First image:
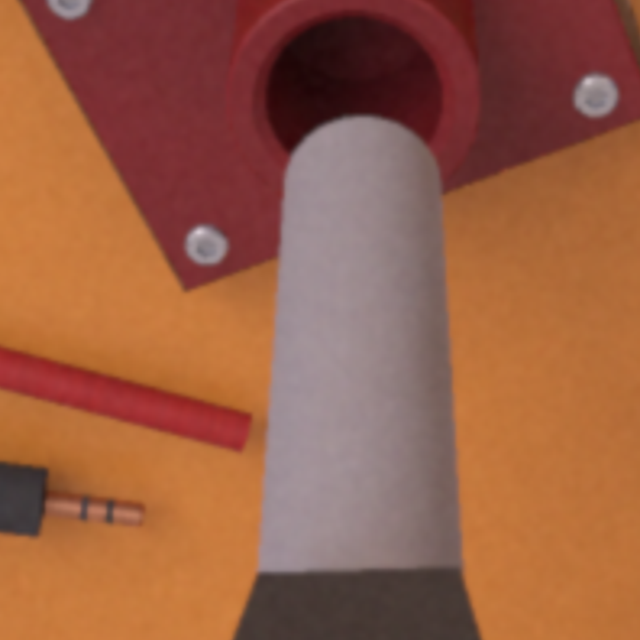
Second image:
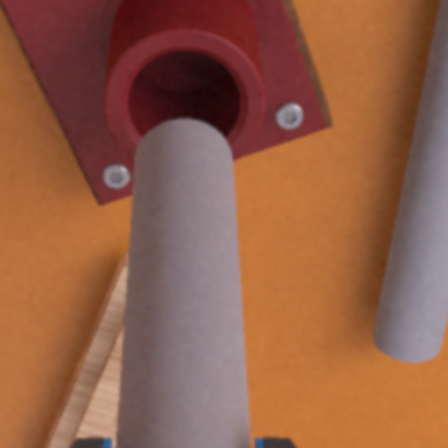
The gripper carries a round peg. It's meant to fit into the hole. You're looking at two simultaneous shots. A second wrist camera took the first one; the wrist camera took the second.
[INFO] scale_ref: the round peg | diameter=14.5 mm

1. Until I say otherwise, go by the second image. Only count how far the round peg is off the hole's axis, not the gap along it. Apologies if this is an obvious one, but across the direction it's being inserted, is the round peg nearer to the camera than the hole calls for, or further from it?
further
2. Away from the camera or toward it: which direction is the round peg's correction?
Toward the camera.
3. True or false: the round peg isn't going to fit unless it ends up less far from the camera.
True
